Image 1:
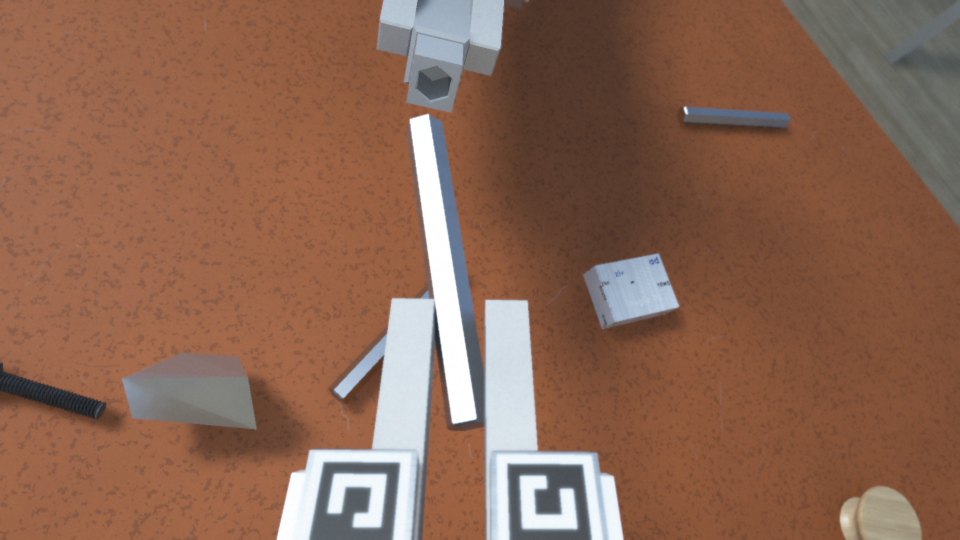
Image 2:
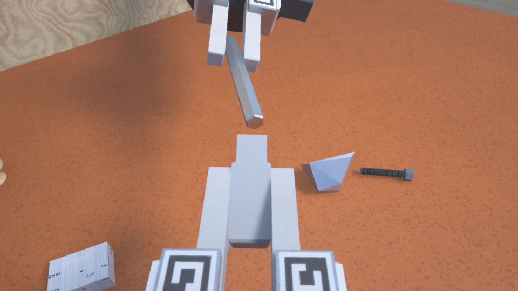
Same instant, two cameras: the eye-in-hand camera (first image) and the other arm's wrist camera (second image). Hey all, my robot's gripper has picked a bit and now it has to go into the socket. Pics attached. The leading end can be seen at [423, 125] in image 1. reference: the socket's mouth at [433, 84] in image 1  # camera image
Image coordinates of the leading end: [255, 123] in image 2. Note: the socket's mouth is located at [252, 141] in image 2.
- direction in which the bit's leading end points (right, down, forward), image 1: [-0.16, -0.90, 0.40]
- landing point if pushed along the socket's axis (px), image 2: [254, 146]

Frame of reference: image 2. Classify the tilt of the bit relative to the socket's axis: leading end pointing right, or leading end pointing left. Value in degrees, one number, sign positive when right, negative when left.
13

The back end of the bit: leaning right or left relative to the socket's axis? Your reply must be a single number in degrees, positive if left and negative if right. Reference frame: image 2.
13
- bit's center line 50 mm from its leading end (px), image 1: [452, 314]
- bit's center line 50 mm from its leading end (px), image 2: [235, 62]
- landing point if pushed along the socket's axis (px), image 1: [426, 100]
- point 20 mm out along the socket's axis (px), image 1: [429, 126]
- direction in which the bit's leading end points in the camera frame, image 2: [0.22, 0.72, -0.66]

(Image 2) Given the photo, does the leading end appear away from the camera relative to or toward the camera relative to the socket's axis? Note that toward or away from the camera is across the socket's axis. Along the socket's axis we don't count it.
away

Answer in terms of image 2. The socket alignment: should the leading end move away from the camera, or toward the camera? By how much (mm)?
toward, 5 mm

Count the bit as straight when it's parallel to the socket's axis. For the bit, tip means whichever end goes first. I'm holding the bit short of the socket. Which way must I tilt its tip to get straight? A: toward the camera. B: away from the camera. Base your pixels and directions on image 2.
B

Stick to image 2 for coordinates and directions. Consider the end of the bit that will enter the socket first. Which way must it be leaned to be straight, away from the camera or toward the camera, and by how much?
Away from the camera, 19°

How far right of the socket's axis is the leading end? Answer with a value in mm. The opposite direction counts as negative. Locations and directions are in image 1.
-1
